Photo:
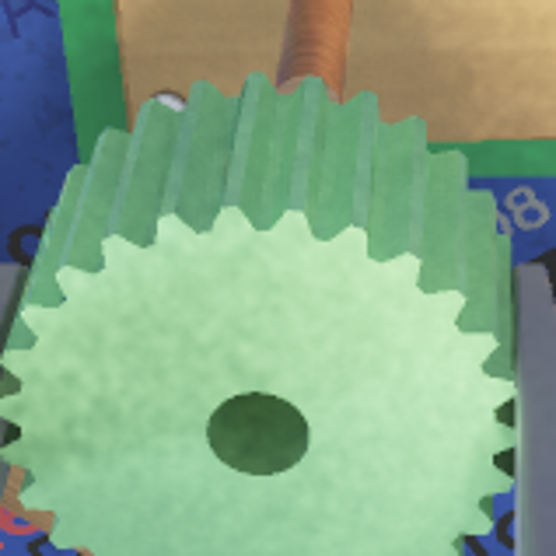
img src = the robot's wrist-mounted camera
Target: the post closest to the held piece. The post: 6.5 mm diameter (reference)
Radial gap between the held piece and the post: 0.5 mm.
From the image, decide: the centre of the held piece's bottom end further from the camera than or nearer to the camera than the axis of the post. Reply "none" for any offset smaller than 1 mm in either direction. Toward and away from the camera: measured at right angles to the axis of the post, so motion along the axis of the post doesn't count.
none

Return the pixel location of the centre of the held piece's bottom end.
(280, 285)

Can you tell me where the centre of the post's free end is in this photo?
(306, 107)

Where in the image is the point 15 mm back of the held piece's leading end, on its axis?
(264, 391)

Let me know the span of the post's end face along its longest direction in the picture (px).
70

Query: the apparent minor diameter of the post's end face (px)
61

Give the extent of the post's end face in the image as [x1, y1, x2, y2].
[271, 76, 340, 138]

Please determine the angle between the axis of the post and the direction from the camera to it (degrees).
27.4

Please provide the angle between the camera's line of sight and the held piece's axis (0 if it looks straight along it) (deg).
32.5

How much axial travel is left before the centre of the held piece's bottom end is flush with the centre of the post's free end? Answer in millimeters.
32 mm

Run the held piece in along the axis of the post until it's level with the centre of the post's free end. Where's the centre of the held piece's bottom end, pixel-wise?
(306, 106)

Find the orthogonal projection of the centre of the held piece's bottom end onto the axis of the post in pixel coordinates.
(280, 287)
